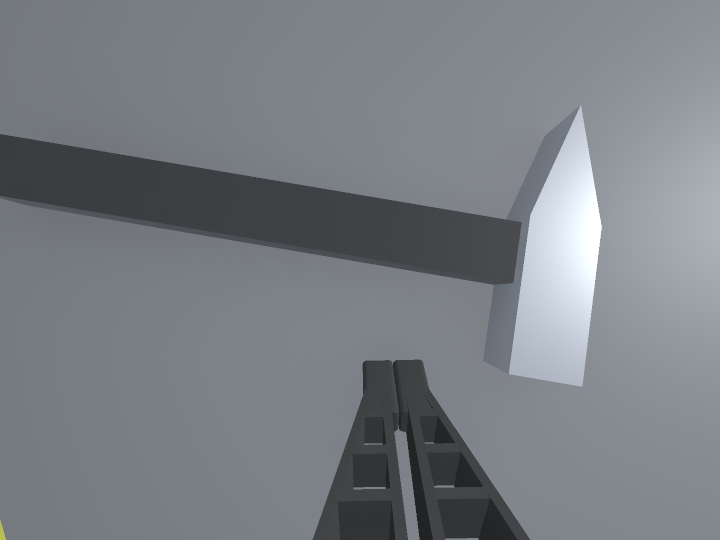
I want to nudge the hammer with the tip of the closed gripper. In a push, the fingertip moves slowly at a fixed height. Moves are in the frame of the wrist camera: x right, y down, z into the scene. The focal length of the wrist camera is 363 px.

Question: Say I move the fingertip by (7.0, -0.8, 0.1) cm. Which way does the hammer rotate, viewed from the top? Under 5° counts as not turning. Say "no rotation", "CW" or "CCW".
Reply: CCW
